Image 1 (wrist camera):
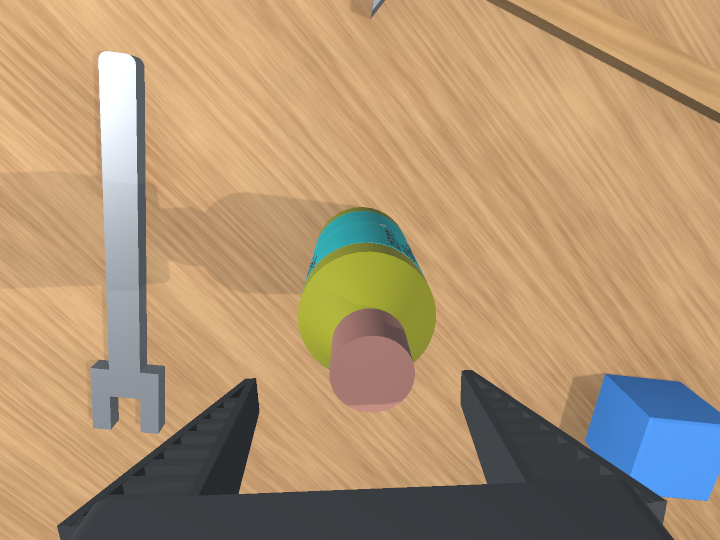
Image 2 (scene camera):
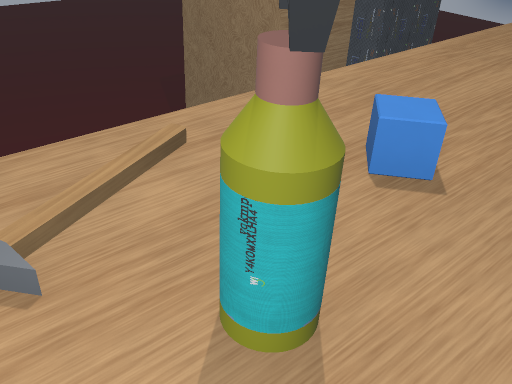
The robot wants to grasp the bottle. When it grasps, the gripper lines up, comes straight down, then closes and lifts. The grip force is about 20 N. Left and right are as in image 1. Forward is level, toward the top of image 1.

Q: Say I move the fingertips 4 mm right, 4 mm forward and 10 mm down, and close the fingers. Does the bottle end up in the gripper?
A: Yes.

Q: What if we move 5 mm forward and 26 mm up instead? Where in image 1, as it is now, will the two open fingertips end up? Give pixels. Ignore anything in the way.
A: [237, 431] and [484, 422]

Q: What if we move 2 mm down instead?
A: [258, 392] and [459, 384]
